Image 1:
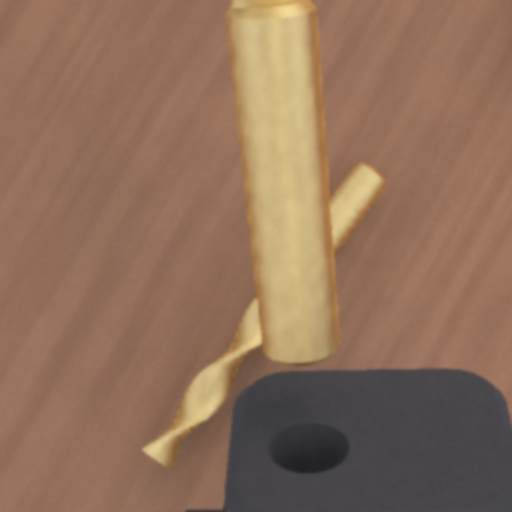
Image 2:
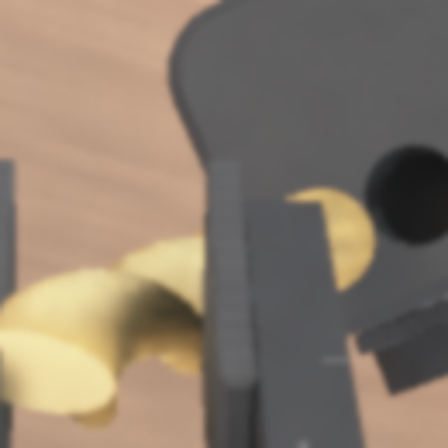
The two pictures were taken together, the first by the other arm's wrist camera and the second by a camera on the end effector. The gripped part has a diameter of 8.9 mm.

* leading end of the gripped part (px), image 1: (301, 352)
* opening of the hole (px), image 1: (309, 447)
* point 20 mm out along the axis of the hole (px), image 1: (303, 293)
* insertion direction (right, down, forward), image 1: [-0.01, 0.79, 0.61]
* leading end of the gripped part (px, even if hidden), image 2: (324, 239)
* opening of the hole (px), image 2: (414, 195)
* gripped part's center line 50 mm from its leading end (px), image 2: (190, 300)
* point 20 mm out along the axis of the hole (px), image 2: (400, 187)
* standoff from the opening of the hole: 7.3 mm
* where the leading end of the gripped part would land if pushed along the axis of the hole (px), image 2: (332, 240)
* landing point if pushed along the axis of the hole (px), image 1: (303, 403)
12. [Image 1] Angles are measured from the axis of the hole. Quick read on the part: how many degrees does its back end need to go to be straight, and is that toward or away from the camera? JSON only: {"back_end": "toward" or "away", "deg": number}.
{"back_end": "toward", "deg": 7}
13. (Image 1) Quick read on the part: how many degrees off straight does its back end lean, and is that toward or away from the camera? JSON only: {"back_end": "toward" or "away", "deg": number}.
{"back_end": "away", "deg": 7}
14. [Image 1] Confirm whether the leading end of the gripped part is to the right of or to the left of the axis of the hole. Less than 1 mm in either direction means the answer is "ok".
ok
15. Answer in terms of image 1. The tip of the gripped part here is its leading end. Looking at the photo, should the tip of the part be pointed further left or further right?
It should be pointed further left.
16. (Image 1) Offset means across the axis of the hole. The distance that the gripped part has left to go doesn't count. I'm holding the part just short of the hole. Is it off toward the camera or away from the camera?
It's off away from the camera.
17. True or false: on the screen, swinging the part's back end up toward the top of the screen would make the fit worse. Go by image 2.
False
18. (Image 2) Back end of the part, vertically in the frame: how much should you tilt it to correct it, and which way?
5°, up
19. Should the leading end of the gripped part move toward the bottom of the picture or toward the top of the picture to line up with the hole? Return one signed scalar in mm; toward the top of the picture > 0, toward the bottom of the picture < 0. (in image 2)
4.1
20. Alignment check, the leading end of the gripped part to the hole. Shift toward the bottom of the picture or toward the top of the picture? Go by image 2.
up
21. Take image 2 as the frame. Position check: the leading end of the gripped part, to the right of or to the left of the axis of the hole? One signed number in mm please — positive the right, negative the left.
-7.5
